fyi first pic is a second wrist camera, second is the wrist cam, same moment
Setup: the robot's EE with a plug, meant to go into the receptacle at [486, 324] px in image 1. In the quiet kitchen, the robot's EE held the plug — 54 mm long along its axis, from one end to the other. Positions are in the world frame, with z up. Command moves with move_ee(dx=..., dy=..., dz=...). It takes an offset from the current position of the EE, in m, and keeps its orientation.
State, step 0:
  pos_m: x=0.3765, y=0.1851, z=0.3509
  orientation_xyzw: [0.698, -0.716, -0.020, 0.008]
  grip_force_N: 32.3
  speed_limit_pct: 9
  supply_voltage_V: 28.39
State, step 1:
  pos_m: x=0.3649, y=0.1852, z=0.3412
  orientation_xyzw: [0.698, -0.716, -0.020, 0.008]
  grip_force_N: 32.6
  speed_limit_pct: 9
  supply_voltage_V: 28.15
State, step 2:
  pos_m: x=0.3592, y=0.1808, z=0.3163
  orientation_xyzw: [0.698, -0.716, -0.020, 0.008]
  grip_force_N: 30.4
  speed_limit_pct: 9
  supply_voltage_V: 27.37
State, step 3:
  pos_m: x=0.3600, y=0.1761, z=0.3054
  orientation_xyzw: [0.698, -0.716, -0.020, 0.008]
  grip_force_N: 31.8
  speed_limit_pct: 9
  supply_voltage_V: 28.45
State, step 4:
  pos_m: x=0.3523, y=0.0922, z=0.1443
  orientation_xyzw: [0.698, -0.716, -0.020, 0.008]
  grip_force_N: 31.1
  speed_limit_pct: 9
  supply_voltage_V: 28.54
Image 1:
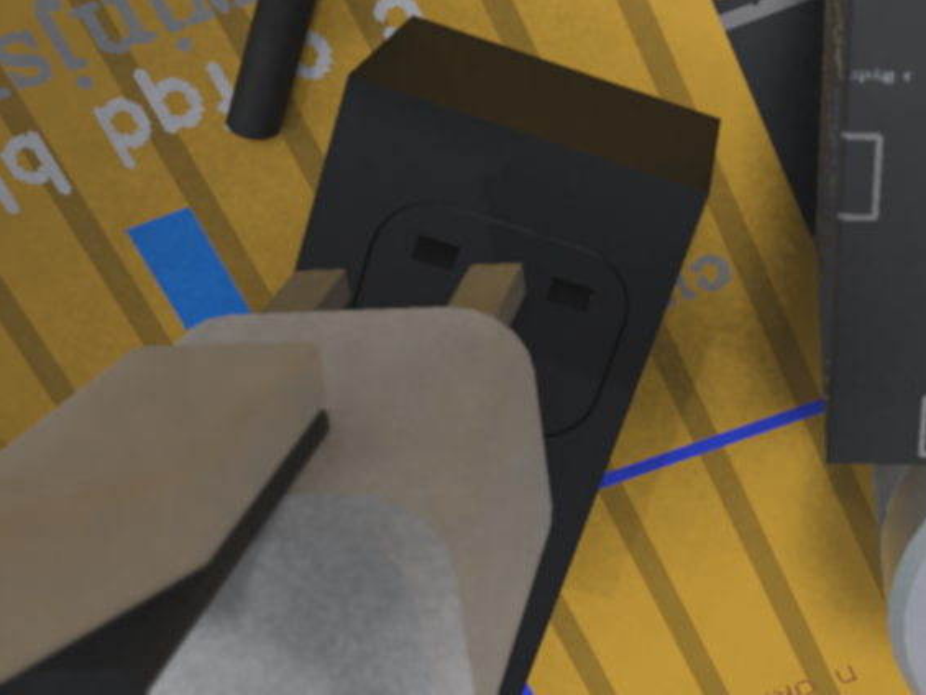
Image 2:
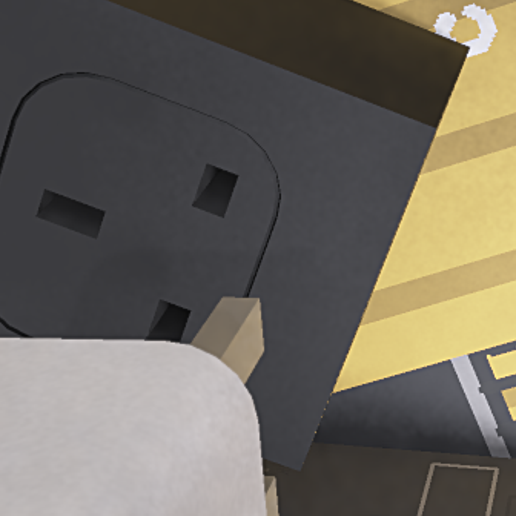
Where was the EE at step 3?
x=0.3600, y=0.1761, z=0.3054
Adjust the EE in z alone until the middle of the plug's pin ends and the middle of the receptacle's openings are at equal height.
move_ee(dx=0.0000, dy=0.0000, dz=-0.0382)
